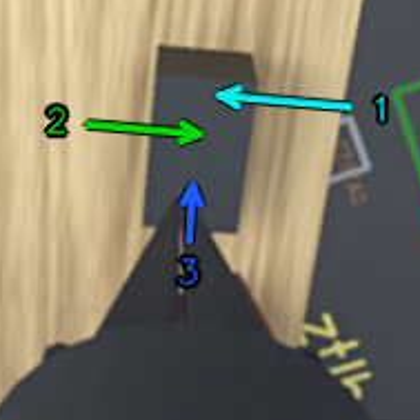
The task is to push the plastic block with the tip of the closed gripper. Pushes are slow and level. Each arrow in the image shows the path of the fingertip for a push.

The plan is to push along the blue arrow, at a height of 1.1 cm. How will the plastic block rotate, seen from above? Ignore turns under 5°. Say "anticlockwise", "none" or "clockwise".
none

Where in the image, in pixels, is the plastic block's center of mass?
[197, 138]

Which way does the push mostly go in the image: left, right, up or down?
up

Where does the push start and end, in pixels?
From [189, 241] to [192, 186]
